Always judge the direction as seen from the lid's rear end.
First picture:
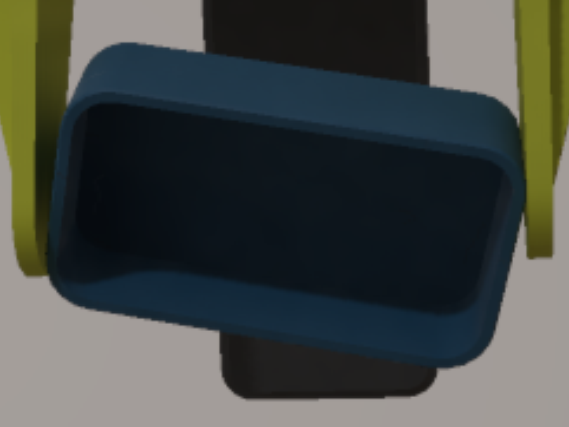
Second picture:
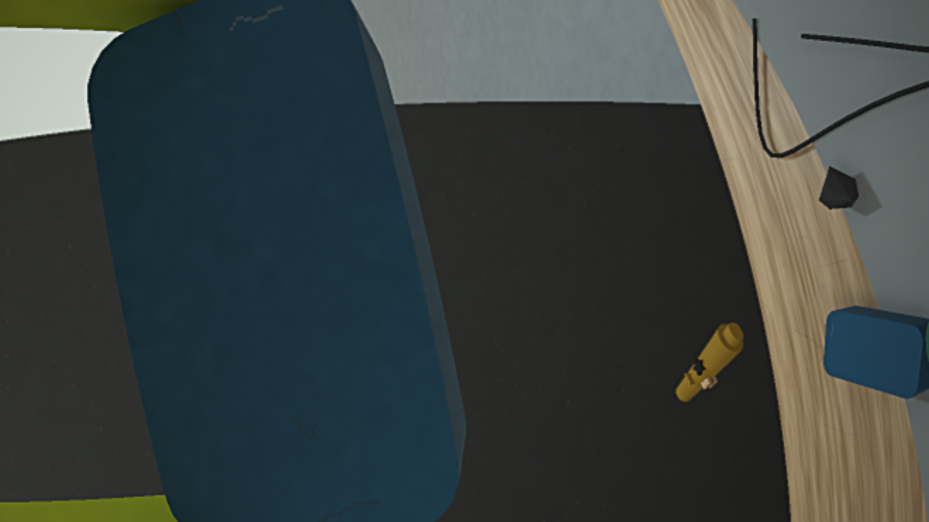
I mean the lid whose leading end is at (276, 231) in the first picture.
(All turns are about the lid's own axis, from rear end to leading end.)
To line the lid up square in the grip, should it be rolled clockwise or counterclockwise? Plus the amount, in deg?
Clockwise, 12.8°

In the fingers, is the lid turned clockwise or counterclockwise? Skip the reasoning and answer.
Counterclockwise
